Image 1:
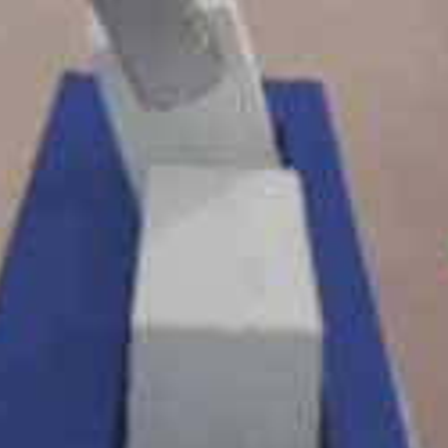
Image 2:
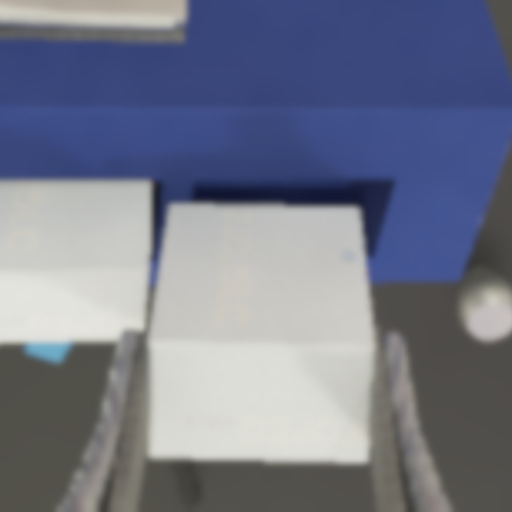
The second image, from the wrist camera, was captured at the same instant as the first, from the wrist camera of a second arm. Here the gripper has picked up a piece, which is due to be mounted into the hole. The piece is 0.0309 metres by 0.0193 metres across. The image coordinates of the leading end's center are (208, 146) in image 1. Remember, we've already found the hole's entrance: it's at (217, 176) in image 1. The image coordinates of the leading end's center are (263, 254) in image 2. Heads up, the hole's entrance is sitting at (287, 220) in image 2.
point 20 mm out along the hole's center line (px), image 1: (222, 46)
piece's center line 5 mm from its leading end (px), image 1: (198, 116)
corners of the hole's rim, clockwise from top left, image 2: (193, 180), (396, 179), (373, 257), (183, 260)
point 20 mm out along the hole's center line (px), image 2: (299, 341)
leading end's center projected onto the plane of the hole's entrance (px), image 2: (260, 214)
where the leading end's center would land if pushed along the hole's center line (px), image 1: (206, 193)

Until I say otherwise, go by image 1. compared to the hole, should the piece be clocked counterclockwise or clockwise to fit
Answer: clockwise

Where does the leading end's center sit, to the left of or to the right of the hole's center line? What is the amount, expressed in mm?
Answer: 1.6 mm left

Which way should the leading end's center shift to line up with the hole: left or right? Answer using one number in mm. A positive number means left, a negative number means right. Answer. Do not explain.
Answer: -1.6

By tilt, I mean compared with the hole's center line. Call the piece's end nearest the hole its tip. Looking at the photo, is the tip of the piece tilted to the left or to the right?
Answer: To the right.

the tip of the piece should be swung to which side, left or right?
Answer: left

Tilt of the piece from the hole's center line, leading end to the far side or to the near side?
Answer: far side

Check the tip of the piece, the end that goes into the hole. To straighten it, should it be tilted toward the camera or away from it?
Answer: Toward the camera

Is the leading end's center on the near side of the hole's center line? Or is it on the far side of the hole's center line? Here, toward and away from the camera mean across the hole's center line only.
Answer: near side

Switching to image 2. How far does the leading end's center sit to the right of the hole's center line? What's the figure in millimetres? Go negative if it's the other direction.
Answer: -4.6

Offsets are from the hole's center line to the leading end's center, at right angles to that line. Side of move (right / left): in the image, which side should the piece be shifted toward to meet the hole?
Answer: Right

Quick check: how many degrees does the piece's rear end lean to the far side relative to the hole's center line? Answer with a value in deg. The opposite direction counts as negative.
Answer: -19.1

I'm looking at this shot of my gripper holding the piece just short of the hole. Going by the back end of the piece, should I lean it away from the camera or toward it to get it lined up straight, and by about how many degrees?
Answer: Away from the camera, 19.1°
